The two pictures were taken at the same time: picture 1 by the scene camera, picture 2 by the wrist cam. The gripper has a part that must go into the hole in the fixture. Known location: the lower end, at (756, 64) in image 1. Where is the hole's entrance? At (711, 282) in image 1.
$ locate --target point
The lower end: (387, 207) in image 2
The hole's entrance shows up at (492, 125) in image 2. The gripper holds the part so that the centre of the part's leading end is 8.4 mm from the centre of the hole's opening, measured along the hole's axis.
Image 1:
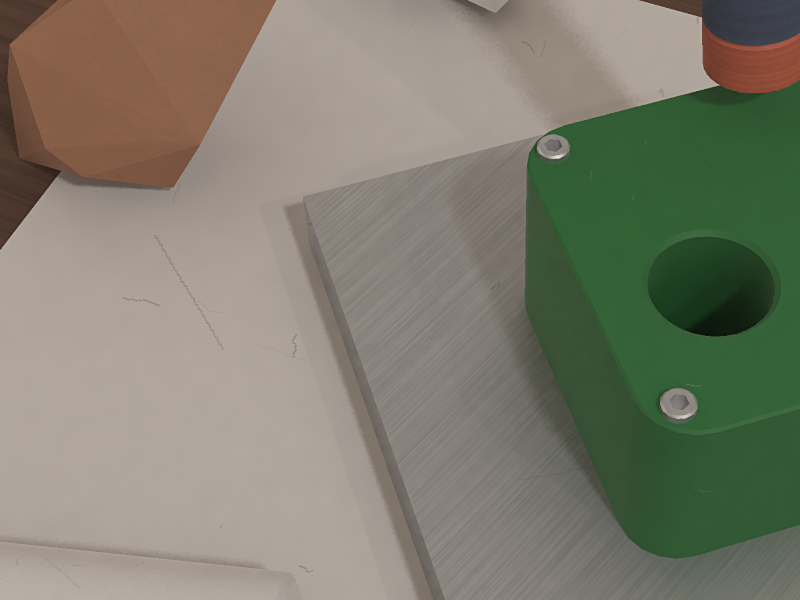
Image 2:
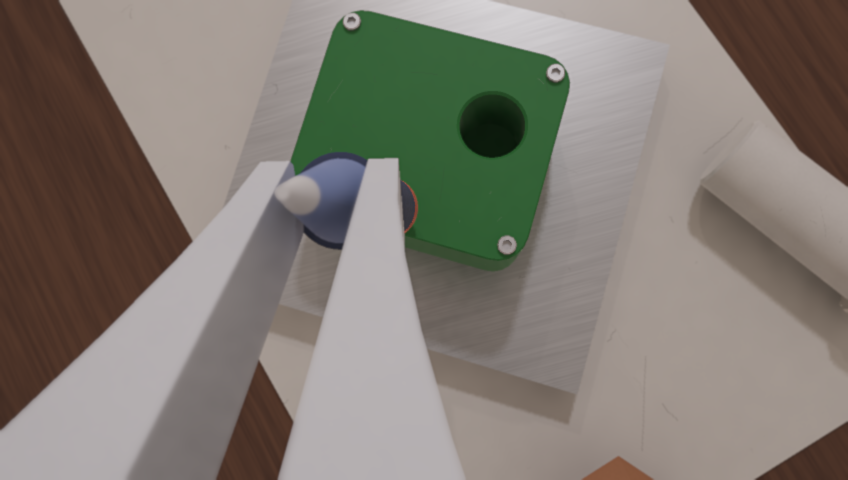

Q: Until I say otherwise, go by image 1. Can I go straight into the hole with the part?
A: No. Tilt the part's top 7 degrees right and 6 degrees toward the camera, pivoting on its lower end. Move the part 1.4 mm left and 40.2 mm toward the camera. Then slide it straight in.
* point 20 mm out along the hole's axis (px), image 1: (724, 198)
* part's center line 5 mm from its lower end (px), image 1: (756, 40)
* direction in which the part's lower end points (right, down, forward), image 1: [0.14, 0.70, 0.70]
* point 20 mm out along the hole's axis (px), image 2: (494, 102)
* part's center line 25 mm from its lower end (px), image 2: (375, 206)
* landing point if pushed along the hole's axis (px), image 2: (391, 212)
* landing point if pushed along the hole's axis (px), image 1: (750, 100)

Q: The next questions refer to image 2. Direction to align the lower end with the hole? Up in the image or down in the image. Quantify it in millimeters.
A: 26.4 mm up
